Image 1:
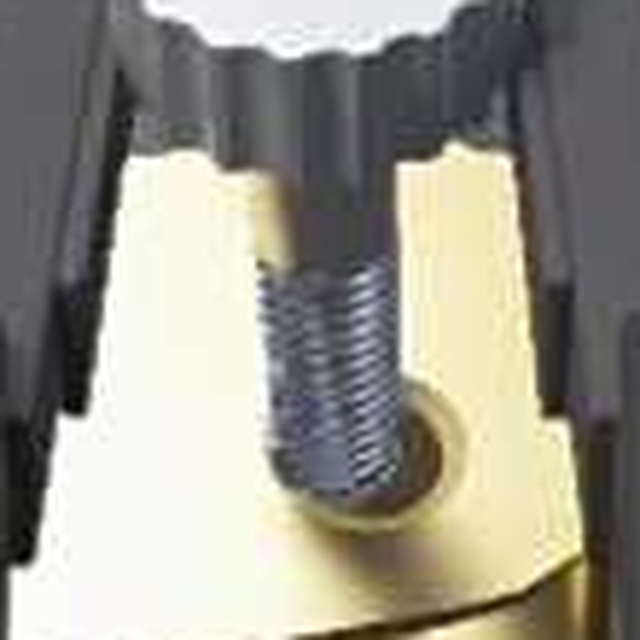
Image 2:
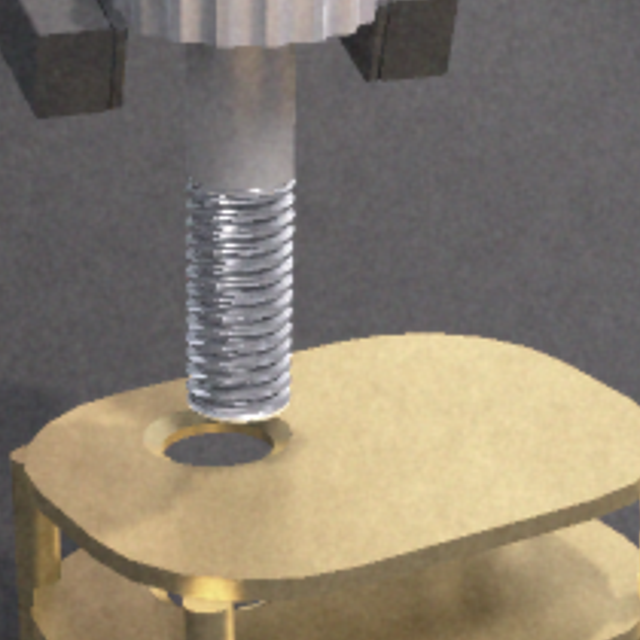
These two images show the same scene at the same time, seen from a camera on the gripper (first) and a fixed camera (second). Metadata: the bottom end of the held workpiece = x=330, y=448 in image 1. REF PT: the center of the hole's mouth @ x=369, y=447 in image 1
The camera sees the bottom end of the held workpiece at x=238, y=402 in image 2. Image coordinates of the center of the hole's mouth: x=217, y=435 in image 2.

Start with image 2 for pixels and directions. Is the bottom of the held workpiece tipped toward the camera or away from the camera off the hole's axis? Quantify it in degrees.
2° away
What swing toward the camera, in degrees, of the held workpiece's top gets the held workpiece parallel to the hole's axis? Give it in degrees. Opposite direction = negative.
-2
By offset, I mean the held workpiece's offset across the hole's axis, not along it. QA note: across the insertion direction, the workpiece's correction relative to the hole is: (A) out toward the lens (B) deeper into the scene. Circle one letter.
A
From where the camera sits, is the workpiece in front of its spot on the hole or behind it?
behind
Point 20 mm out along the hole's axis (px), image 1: x=370, y=292
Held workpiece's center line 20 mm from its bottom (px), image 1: x=325, y=284
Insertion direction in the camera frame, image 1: [0.00, 0.71, 0.70]
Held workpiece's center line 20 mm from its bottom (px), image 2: x=239, y=235
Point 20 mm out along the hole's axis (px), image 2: x=213, y=266
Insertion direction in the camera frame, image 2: [0.00, 0.95, 0.33]
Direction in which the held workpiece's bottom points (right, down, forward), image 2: [-0.03, 0.94, 0.35]
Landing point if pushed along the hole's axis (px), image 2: x=238, y=424
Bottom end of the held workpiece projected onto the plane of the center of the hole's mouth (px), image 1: x=330, y=468
